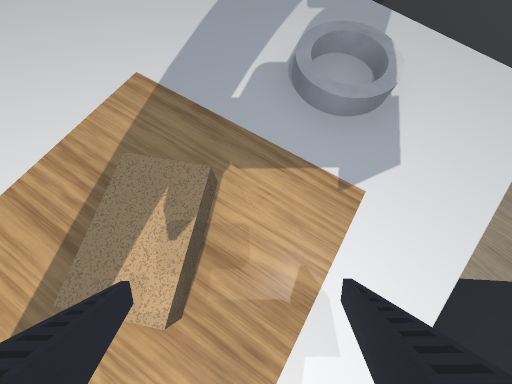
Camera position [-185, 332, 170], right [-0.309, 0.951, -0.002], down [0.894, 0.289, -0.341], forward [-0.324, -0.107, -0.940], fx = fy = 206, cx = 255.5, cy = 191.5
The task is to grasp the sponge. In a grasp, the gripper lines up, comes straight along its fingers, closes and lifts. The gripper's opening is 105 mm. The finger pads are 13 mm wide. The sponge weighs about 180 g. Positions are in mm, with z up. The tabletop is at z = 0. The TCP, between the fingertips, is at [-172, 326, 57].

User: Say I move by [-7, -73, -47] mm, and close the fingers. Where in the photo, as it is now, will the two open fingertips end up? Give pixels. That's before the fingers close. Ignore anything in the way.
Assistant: [86, 243] and [223, 241]

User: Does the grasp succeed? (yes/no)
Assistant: yes

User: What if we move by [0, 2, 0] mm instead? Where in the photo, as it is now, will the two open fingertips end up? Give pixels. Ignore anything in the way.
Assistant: [134, 293] and [345, 291]

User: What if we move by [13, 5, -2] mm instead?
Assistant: [130, 324] and [346, 322]

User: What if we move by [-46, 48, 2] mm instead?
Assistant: [252, 232] and [447, 230]

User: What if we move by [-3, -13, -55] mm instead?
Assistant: [159, 274] and [297, 272]
